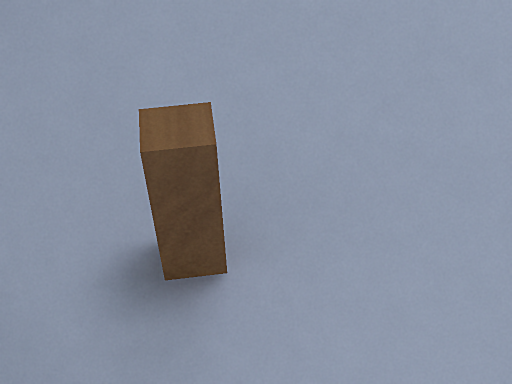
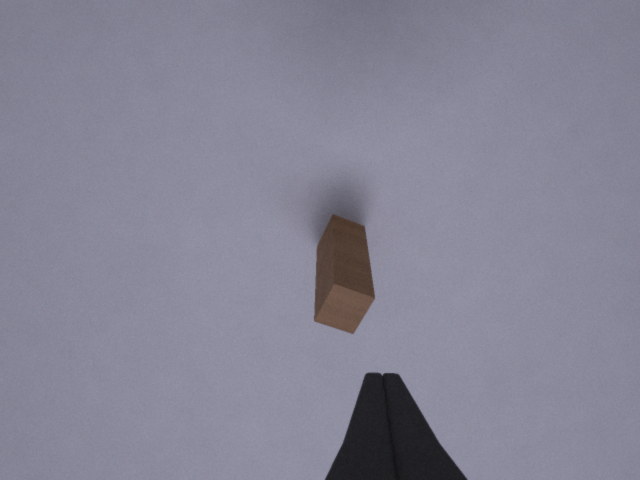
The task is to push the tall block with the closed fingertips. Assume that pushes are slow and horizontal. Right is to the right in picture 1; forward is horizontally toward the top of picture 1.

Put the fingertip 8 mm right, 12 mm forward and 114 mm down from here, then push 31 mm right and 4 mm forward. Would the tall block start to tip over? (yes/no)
yes
